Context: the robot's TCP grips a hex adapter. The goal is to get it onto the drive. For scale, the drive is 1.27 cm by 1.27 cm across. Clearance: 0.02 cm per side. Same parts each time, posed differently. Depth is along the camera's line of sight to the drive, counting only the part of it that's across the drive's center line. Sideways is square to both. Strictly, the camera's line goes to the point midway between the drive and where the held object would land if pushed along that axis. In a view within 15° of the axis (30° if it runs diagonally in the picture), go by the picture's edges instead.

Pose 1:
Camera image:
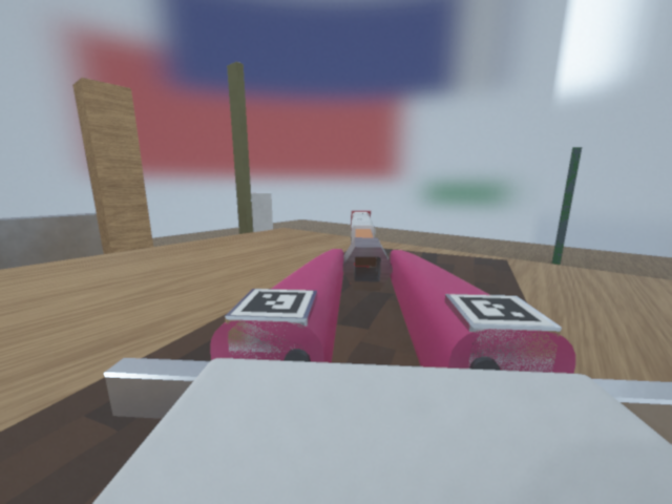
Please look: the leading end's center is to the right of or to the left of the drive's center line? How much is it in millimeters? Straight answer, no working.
0.0 mm
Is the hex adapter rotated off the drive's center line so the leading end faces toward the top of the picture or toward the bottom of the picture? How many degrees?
0 degrees
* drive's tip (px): (365, 256)

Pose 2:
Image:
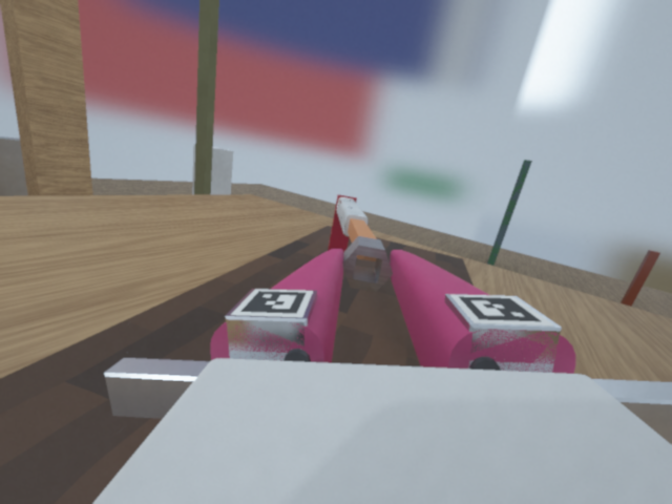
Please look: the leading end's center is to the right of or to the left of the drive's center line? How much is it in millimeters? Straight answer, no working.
left, 3.0 mm
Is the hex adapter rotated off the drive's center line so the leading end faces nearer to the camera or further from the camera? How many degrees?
further, 8 degrees
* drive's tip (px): (368, 251)

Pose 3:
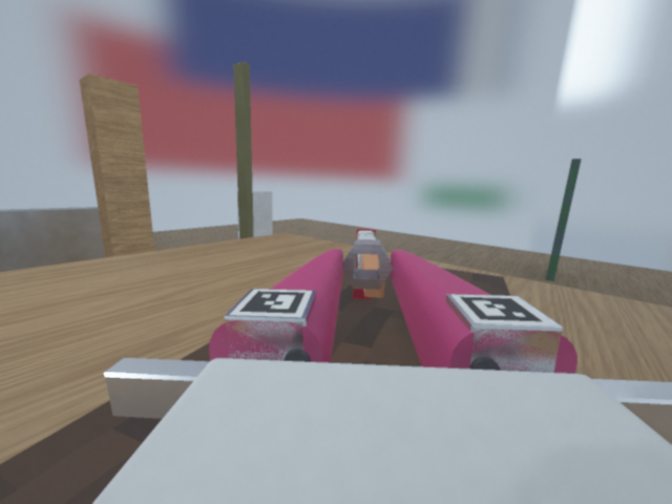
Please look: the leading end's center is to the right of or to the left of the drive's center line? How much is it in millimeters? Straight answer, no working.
left, 1.2 mm
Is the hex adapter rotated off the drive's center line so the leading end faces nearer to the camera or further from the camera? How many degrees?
further, 6 degrees
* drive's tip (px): (374, 288)

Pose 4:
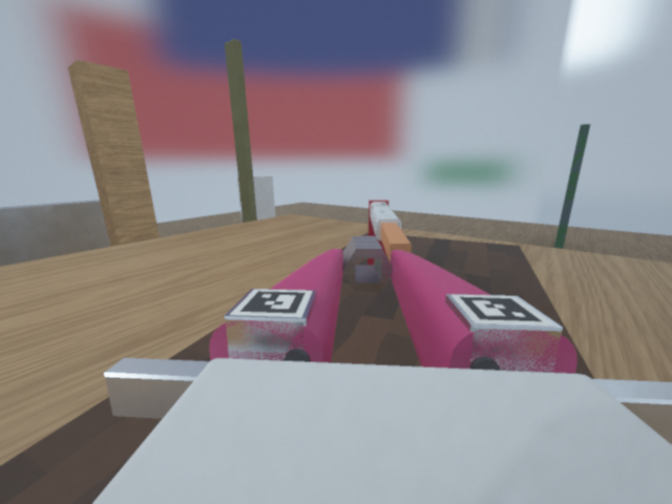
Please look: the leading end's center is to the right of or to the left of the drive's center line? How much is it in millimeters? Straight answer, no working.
left, 21.4 mm
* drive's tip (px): (400, 253)

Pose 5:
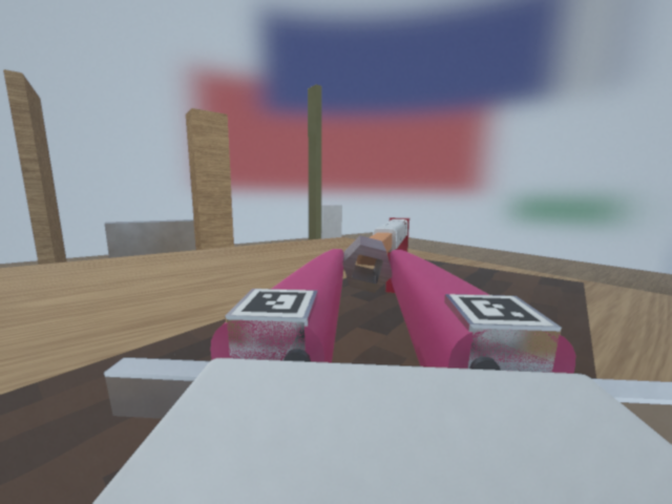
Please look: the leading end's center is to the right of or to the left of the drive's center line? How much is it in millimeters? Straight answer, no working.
right, 0.1 mm
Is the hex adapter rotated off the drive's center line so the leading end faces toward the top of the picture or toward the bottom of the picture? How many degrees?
up, 3 degrees
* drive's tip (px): (366, 255)

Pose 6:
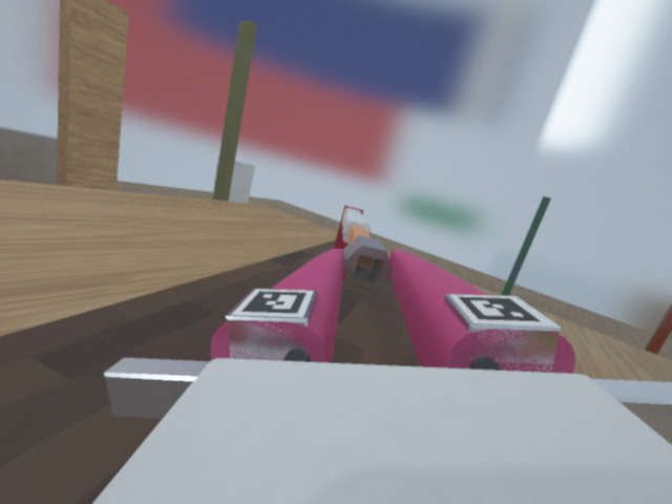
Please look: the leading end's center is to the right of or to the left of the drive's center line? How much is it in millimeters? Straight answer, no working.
0.0 mm
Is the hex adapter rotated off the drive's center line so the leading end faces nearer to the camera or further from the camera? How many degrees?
0 degrees
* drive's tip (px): (363, 254)

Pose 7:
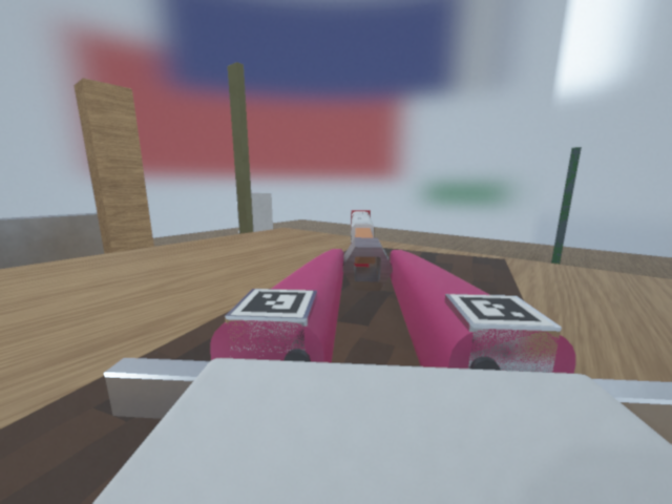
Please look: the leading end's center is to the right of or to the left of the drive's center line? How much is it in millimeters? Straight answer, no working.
right, 0.1 mm
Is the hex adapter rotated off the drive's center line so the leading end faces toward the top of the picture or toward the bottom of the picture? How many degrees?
0 degrees
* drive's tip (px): (365, 253)

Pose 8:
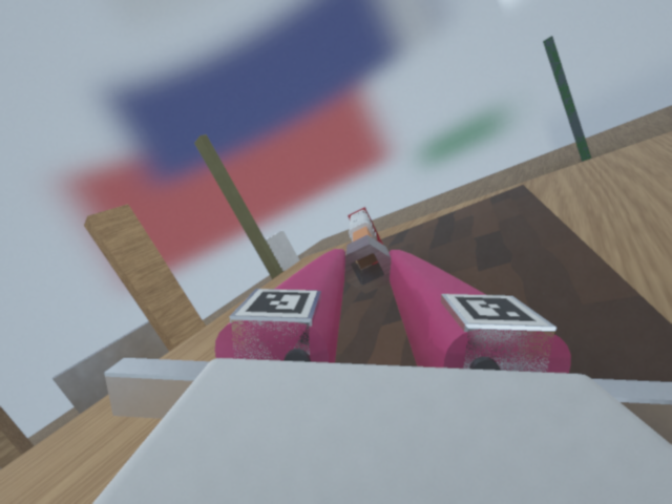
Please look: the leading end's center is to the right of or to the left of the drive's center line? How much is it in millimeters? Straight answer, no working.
left, 0.1 mm
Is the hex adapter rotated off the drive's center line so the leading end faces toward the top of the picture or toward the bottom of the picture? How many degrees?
0 degrees
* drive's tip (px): (365, 255)
